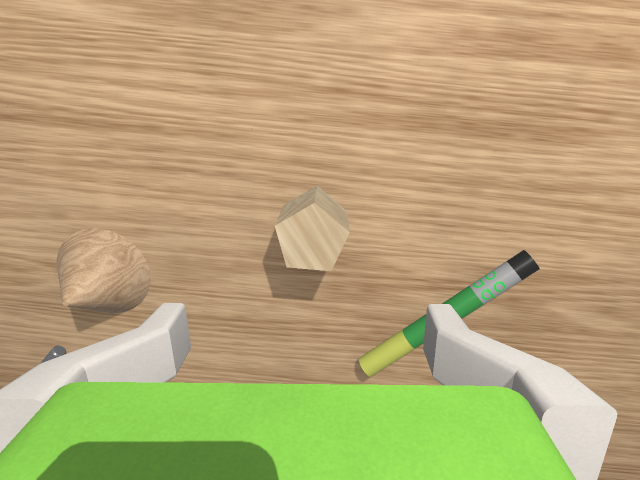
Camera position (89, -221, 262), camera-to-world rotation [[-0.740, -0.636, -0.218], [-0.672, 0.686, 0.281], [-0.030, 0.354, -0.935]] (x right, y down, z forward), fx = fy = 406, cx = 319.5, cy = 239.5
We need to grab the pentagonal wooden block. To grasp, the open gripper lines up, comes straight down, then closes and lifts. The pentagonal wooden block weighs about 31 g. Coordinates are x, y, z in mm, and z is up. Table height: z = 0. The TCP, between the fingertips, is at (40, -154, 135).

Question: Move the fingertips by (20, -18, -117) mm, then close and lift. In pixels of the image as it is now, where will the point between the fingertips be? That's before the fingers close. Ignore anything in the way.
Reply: (313, 183)

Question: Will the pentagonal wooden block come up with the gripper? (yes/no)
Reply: no
